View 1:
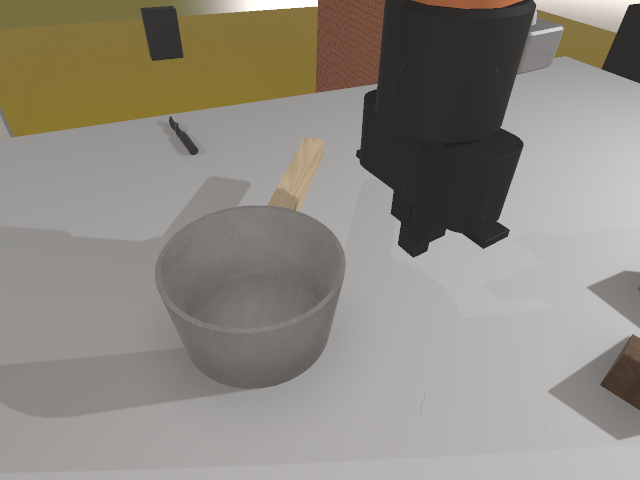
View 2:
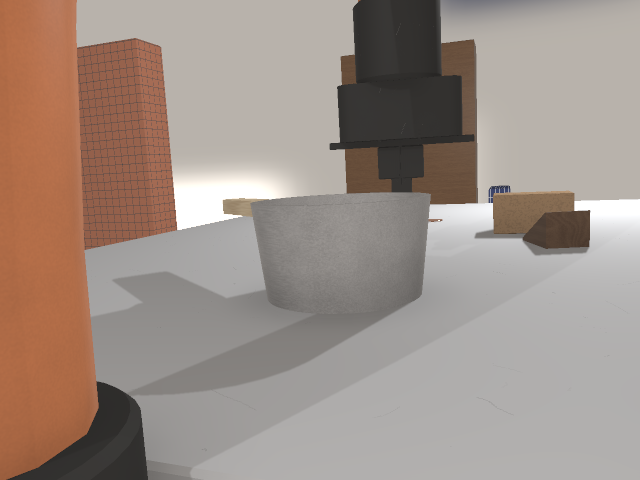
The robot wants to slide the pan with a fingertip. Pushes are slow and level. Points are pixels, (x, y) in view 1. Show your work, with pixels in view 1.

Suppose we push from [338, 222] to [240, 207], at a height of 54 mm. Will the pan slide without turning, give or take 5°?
Center of mass: [259, 291]
Looking along the push, its line passes 65 mm right of the center of mass.
Pushing on the right turns it counterclockwise.
Answer: No
